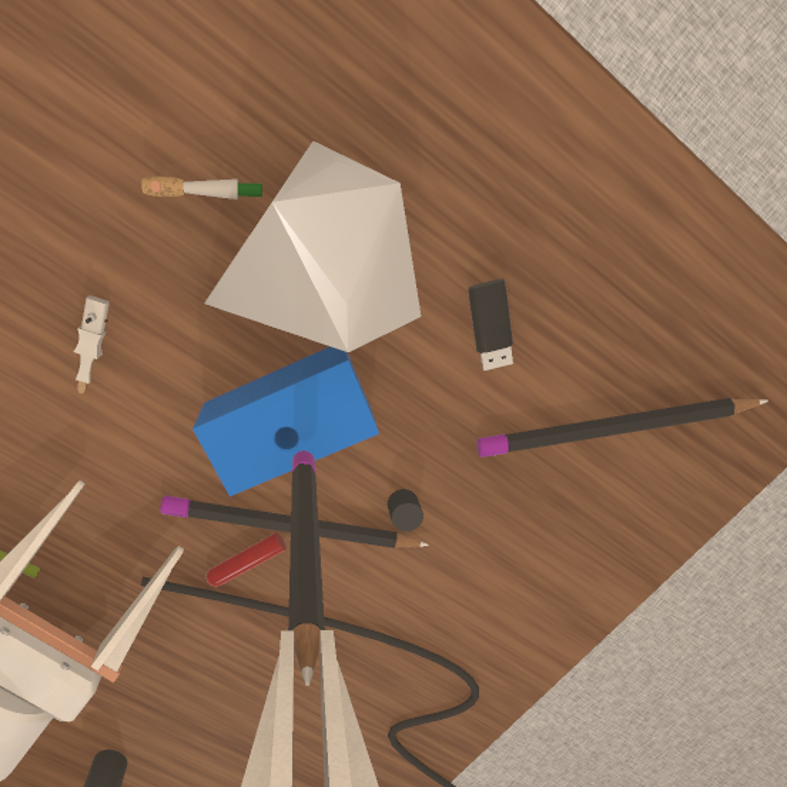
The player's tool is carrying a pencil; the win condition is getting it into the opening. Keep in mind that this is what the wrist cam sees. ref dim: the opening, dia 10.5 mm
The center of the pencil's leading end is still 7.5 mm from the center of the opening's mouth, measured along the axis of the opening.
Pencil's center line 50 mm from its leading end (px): (304, 511)
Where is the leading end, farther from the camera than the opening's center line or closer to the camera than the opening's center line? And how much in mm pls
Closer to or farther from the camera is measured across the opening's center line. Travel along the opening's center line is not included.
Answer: Farther, 7.2 mm
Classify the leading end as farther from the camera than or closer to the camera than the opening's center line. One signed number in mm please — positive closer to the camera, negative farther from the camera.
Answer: -7.2
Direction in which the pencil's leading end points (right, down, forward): [-0.02, -0.42, 0.91]
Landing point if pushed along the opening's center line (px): (303, 454)
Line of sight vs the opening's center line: 20 degrees
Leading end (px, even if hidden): (303, 460)
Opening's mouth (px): (286, 438)
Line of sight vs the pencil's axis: 22 degrees
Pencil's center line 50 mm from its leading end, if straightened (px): (304, 511)
